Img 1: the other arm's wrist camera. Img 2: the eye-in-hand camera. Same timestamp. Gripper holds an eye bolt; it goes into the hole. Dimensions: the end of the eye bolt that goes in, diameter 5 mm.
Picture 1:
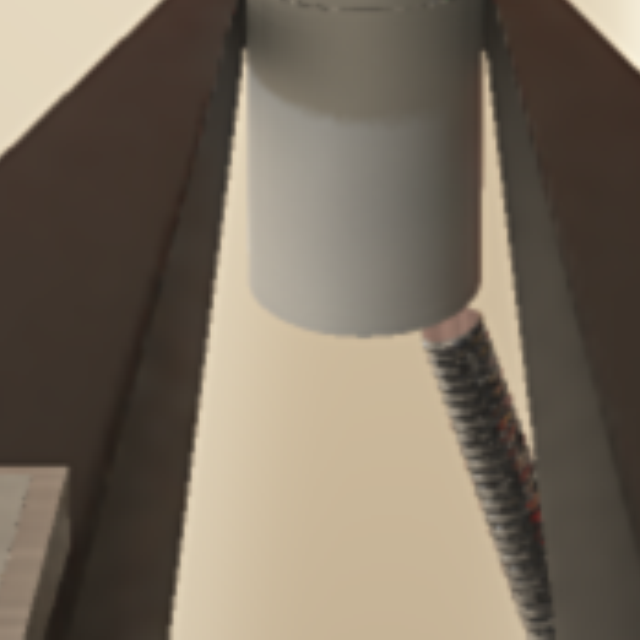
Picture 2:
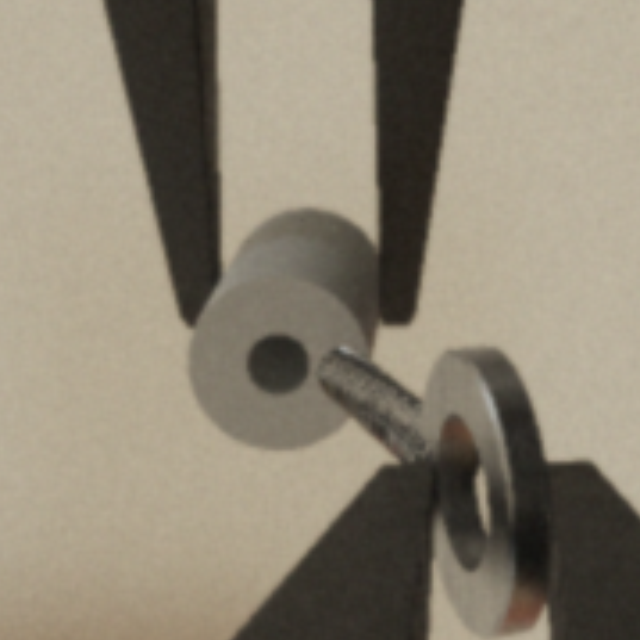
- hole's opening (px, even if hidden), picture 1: x=364, y=274
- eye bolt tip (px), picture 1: x=450, y=324
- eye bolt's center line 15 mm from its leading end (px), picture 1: x=517, y=513
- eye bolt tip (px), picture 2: x=342, y=372
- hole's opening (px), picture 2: x=278, y=364
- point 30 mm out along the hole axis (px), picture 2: x=232, y=486
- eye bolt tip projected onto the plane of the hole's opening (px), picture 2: x=345, y=359
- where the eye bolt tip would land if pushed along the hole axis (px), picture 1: x=451, y=277
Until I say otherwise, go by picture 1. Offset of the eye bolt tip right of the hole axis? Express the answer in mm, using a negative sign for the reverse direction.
6
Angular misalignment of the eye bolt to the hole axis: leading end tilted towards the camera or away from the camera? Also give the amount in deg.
4° away
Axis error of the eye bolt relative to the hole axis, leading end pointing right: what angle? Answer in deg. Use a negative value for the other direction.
-20
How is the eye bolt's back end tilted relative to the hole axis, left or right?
right
